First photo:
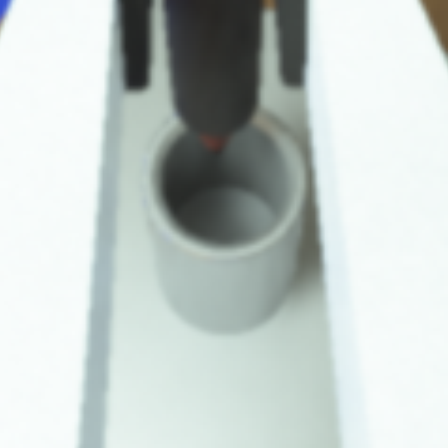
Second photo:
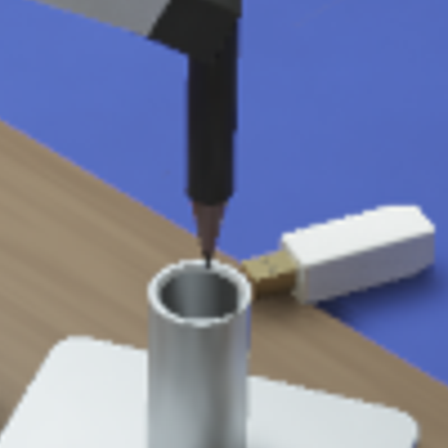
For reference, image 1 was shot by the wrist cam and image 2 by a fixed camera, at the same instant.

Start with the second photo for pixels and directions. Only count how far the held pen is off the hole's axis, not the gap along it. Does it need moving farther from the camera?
No.
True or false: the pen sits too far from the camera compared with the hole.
True
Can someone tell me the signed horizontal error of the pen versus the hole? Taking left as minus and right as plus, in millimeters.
+2 mm
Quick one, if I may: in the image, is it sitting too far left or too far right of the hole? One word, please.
right
